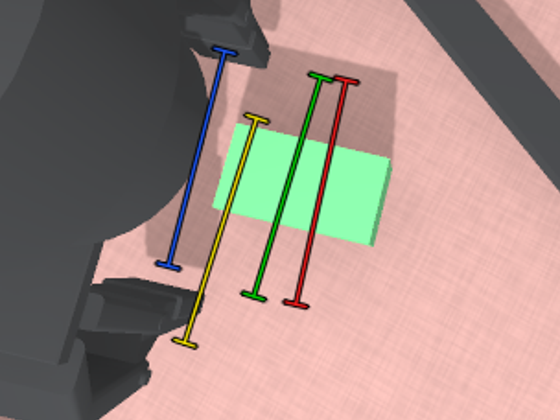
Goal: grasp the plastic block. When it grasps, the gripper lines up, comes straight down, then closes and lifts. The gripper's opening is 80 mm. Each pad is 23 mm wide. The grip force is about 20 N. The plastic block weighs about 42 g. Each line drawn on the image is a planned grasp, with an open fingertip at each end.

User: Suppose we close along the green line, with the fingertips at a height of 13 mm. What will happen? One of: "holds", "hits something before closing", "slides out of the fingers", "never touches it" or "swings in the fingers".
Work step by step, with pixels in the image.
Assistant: Open fingertips: (253, 296) and (320, 77)
Way in: clear.
The fingers overlap it by 18 mm from their tips.
Width at the pads: 29 mm
Once gripped, the pads press on it head-on.
Weight: about 42 g
Center of mass: (307, 187), 7 mm horizontally from the middle of where it's gripped
The pads can hold that.
Answer: holds
